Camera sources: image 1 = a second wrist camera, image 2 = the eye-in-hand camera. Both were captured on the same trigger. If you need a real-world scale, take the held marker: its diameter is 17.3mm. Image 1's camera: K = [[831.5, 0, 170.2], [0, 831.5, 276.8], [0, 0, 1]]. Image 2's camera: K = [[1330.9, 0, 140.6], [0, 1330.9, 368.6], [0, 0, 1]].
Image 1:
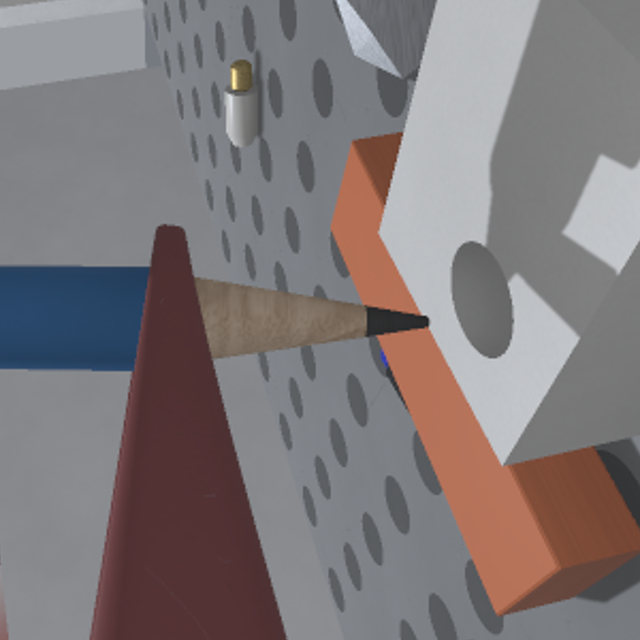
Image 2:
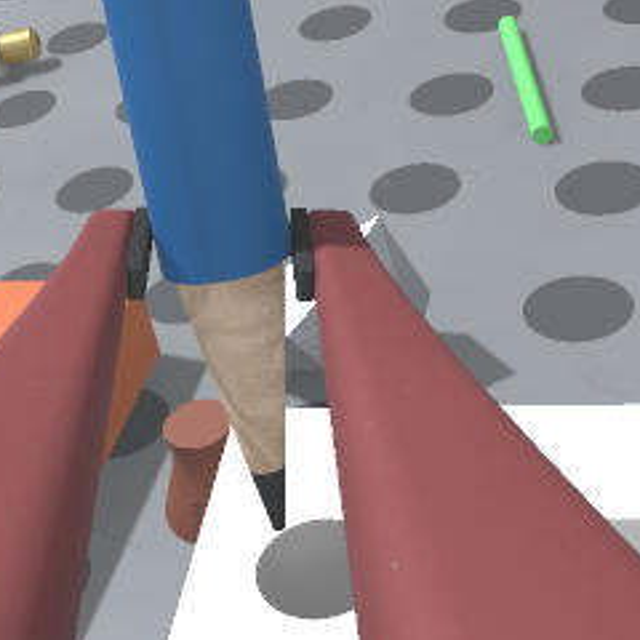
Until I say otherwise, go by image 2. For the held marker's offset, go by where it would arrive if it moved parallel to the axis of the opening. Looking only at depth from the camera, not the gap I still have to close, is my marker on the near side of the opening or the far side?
It's on the far side.

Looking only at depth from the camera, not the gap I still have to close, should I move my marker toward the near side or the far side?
Toward the near side.

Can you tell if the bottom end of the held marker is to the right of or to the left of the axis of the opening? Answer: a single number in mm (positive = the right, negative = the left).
-4.1

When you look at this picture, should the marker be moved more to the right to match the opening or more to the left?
right

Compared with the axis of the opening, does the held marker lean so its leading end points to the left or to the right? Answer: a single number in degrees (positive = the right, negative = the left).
-3.2

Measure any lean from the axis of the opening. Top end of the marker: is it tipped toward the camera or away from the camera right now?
away

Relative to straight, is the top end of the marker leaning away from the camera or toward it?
It leans 16.0 degrees away from the camera.
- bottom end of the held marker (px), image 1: (428, 322)
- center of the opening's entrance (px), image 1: (480, 299)
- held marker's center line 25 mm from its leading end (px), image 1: (271, 320)
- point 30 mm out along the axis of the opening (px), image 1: (296, 336)
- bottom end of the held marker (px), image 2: (279, 527)
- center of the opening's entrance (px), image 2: (320, 567)
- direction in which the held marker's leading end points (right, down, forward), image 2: [0.21, 0.90, 0.38]
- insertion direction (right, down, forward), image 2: [0.25, 0.75, 0.61]
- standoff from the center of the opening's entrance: 7.1 mm
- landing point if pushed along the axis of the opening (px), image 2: (288, 561)
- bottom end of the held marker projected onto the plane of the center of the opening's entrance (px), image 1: (469, 313)
